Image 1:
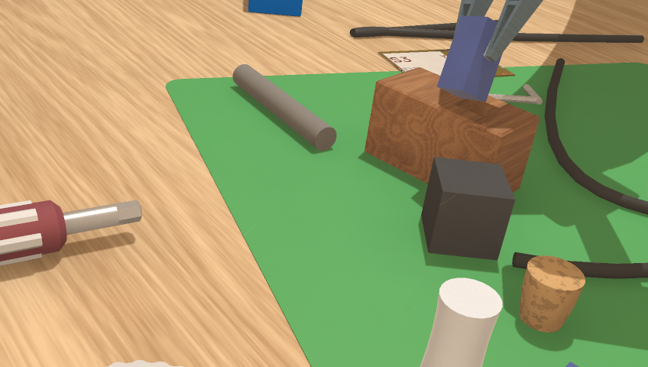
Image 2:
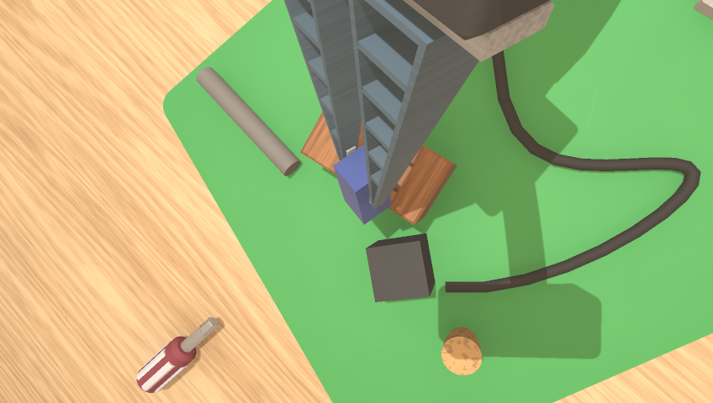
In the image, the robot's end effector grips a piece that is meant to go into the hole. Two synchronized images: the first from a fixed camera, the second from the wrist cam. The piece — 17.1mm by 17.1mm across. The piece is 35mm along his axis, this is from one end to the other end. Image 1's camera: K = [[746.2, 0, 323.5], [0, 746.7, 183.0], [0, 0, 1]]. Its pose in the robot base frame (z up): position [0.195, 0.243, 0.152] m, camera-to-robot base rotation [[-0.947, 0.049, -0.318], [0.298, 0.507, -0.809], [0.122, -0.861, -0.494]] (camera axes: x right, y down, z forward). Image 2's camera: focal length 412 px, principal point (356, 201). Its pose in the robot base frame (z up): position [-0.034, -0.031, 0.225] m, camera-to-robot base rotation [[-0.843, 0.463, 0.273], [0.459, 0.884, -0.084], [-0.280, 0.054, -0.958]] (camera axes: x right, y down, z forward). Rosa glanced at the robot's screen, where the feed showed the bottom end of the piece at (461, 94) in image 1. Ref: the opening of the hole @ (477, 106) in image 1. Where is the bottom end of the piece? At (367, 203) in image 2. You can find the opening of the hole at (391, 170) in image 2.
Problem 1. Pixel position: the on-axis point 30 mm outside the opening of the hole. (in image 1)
(491, 49)
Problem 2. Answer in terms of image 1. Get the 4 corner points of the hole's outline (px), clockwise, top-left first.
(453, 104), (472, 96), (501, 108), (483, 117)
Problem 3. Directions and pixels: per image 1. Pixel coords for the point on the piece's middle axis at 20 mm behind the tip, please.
(474, 54)
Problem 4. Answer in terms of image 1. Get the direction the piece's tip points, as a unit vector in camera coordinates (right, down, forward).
[-0.32, 0.95, 0.02]
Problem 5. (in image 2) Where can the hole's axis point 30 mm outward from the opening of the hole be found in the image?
(378, 168)
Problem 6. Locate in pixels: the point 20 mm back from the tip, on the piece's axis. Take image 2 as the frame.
(363, 184)
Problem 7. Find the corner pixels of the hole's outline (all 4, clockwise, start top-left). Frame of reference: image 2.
(386, 147), (414, 164), (397, 192), (369, 175)
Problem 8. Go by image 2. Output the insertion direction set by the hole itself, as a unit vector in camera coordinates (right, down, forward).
[0.28, -0.05, 0.96]
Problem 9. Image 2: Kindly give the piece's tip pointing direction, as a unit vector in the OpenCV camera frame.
[0.12, 0.44, 0.89]
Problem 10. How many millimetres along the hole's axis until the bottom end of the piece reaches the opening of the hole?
11.3 mm
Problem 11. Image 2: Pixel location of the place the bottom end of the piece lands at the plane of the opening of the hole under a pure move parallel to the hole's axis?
(373, 201)
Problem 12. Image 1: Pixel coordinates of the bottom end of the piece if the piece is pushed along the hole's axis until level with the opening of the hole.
(456, 115)
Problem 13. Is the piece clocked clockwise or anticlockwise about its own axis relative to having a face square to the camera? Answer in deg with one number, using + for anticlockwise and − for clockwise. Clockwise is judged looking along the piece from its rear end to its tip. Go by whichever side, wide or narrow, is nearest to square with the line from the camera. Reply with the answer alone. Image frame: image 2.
25
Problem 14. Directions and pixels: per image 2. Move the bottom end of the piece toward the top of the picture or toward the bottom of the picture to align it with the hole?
up
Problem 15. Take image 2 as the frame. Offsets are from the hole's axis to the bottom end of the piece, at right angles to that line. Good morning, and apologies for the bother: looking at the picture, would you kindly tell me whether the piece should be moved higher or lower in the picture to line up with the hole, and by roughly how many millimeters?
Higher, by 17.0 mm
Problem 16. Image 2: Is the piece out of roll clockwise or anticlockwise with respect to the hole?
clockwise
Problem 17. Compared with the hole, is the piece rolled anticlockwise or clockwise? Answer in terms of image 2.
clockwise
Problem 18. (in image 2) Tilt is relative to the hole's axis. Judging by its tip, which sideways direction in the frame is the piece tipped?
Left
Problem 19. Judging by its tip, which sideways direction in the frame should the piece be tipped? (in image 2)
Right
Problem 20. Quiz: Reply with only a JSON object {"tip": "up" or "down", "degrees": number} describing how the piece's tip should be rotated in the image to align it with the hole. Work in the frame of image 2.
{"tip": "up", "degrees": 29}
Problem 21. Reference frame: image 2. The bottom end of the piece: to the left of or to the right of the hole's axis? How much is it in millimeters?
10.0 mm left
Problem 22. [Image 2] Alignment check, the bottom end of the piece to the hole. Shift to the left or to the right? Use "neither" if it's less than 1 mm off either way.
right
